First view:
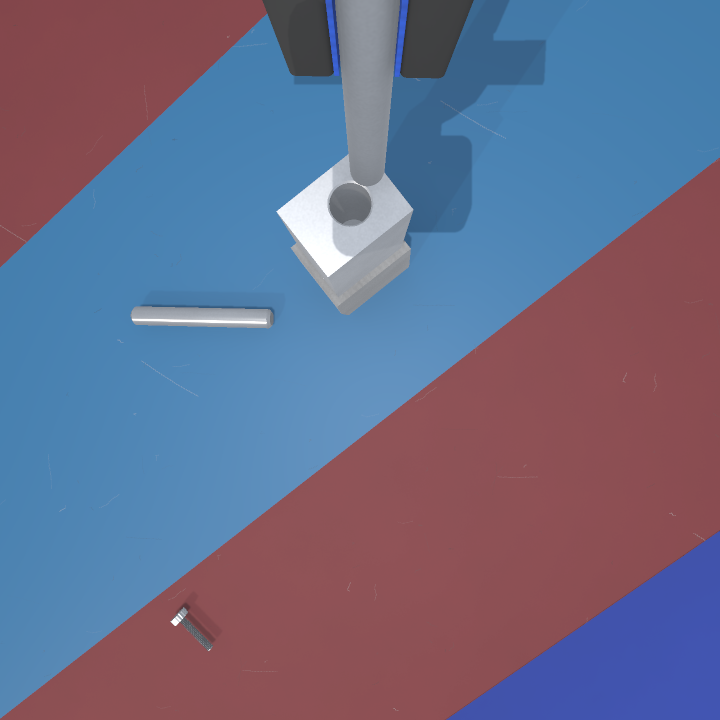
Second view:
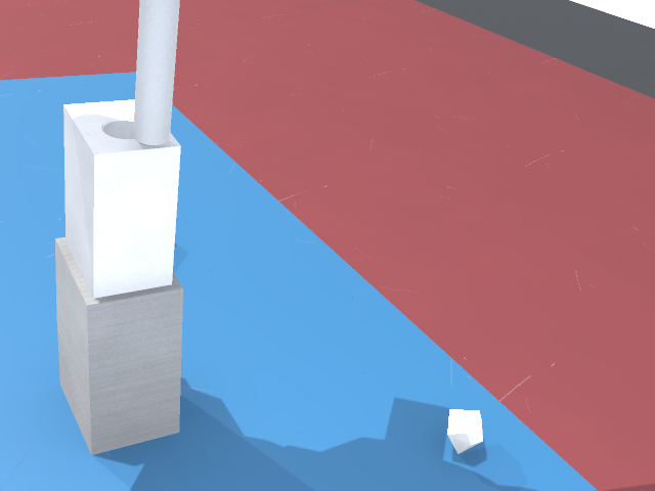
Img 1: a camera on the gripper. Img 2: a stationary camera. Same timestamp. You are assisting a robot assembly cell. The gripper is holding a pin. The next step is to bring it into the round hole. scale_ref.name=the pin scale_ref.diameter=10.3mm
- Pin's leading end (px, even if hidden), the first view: (367, 171)
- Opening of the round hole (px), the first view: (350, 203)
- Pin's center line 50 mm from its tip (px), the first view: (367, 65)
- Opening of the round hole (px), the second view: (125, 128)
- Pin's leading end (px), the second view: (151, 141)
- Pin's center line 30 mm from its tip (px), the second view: (157, 43)
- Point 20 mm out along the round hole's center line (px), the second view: (127, 64)
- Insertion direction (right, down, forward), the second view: [-0.15, 0.83, 0.54]
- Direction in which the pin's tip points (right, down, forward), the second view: [-0.16, 0.83, 0.54]
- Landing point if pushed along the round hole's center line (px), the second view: (151, 142)
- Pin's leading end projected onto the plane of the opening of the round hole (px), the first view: (367, 171)
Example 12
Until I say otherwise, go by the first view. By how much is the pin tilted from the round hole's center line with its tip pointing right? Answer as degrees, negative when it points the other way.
-0.1
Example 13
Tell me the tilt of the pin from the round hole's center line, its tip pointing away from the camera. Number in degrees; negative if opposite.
-0.9
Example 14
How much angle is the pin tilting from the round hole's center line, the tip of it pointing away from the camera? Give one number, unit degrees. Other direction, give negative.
-0.9
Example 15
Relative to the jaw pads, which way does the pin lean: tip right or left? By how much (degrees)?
0.0°
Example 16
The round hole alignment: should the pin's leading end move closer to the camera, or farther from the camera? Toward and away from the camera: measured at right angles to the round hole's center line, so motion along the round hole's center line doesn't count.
Closer
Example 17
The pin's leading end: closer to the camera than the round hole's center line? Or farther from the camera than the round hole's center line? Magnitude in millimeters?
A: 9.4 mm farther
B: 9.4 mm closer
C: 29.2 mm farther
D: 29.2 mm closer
A
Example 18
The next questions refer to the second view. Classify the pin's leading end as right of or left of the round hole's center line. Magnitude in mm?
Right, 7.4 mm
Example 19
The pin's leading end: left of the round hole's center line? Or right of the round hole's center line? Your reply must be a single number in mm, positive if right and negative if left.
7.4
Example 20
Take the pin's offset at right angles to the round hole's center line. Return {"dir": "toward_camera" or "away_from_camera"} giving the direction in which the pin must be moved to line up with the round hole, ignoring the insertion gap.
{"dir": "away_from_camera"}
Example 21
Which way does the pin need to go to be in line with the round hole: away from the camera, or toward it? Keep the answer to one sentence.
It needs to go away from the camera.
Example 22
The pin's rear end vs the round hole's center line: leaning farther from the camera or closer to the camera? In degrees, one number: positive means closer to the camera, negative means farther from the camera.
0.3
